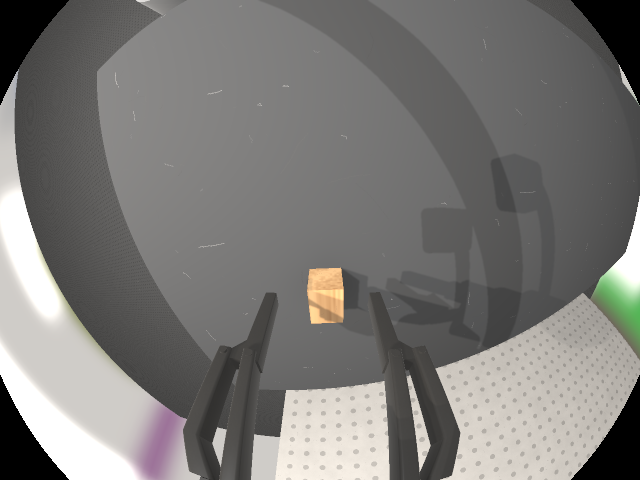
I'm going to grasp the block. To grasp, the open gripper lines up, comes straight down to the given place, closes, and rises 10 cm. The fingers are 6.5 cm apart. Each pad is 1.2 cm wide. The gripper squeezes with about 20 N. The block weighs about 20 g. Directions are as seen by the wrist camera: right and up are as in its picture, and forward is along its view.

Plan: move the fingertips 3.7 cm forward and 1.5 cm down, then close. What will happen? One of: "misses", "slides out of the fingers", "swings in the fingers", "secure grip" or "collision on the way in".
secure grip

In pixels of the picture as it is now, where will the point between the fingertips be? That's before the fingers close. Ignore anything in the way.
[322, 304]

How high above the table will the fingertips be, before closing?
2.0 cm
